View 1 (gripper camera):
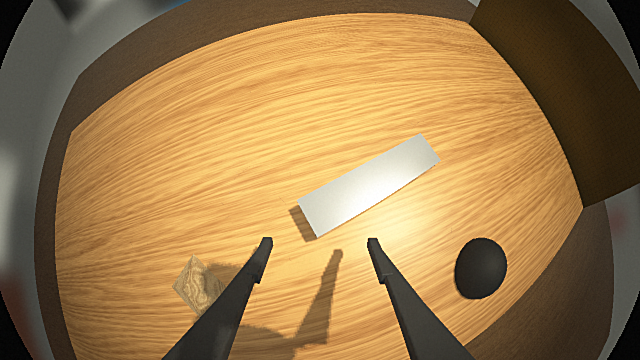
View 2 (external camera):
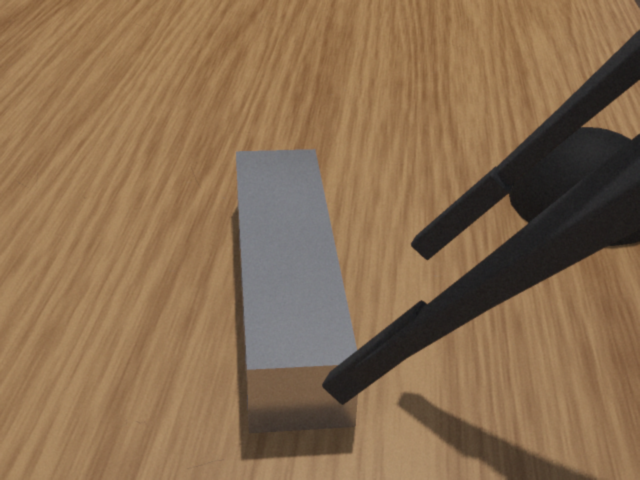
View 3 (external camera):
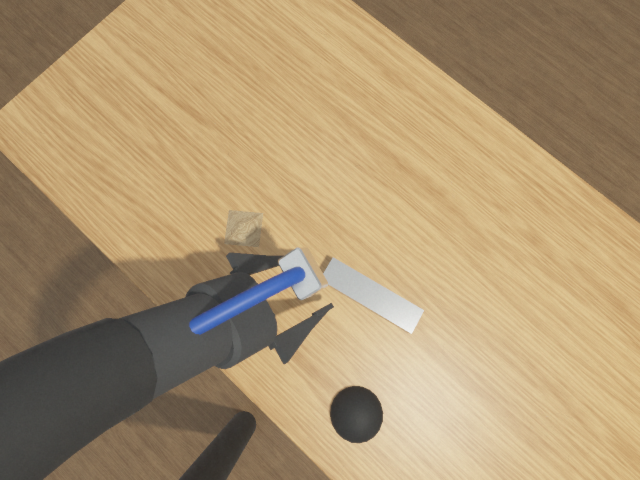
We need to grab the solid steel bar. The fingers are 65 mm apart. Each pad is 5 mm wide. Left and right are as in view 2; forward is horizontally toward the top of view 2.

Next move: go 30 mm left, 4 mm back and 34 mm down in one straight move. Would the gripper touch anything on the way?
Yes.
